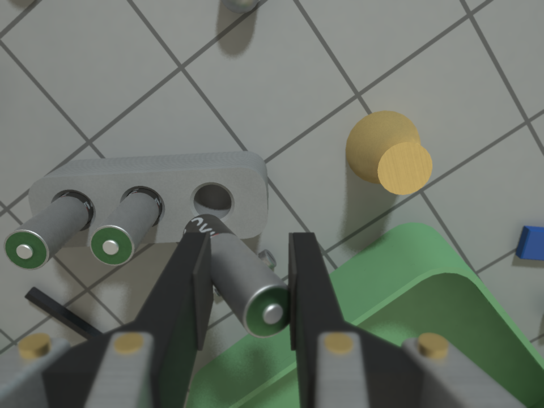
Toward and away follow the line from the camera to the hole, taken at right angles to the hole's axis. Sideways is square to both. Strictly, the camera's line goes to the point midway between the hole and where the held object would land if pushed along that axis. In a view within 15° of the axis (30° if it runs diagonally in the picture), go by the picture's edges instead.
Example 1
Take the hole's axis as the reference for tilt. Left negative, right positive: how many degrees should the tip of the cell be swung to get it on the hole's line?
25°
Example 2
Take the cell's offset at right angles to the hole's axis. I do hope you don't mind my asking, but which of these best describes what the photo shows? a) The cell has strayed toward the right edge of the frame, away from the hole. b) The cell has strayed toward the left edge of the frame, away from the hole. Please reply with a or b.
a
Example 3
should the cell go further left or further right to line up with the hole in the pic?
further left
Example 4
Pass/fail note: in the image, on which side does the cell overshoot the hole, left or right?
Right
